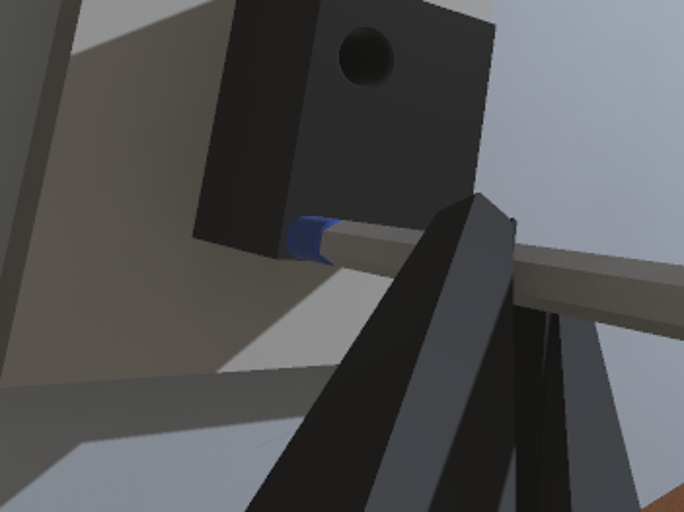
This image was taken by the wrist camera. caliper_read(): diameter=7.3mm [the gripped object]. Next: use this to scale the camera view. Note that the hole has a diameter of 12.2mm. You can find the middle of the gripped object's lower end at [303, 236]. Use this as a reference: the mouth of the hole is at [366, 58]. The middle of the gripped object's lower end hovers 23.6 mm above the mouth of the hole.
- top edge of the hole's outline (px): [368, 30]
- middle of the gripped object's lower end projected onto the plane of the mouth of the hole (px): [242, 224]
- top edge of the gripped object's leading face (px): [304, 221]

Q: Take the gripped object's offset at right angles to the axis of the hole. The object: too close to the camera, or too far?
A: Too close

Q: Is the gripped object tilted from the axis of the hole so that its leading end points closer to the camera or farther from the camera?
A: farther

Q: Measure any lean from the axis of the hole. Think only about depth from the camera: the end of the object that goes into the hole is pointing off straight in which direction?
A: Away from the camera

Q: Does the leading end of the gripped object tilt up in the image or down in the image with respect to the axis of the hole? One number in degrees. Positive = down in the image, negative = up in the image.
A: 1.3
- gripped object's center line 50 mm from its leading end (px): [487, 268]
